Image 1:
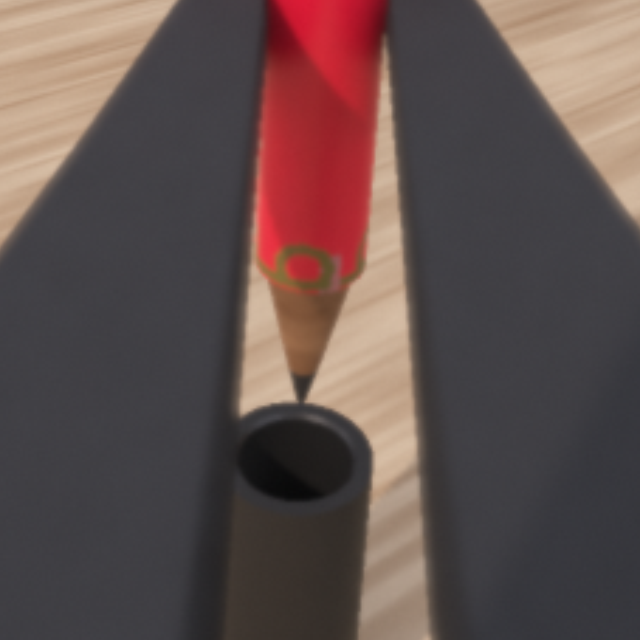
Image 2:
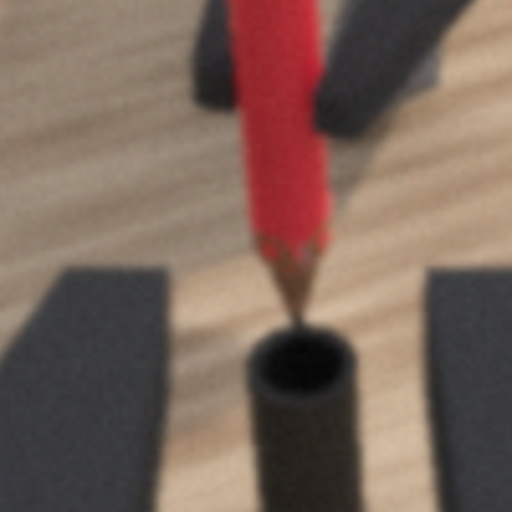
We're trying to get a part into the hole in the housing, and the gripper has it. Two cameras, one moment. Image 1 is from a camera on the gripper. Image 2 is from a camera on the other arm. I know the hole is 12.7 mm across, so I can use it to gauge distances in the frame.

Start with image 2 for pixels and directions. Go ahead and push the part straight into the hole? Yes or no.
Yes. It's lined up and straight, so push it straight in.
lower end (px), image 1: (301, 398)
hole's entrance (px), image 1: (296, 455)
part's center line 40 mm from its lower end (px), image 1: (323, 68)
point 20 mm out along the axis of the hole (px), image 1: (305, 305)
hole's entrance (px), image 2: (301, 363)
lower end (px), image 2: (297, 326)
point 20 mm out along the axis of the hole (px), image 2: (294, 269)
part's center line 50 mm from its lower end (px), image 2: (278, 66)
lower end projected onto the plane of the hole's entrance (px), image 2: (300, 363)
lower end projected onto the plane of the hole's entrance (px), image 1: (297, 456)
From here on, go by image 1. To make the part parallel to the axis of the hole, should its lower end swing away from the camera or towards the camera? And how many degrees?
away, 0.2 degrees
